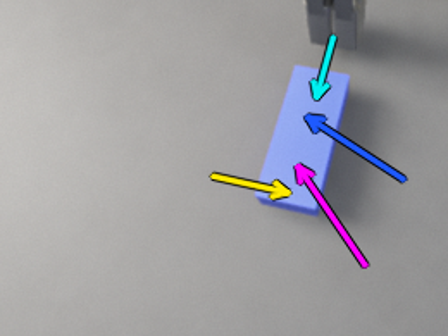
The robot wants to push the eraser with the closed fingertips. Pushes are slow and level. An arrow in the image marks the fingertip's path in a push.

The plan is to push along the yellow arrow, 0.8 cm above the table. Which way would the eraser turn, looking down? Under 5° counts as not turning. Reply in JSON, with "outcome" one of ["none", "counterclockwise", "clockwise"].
{"outcome": "counterclockwise"}
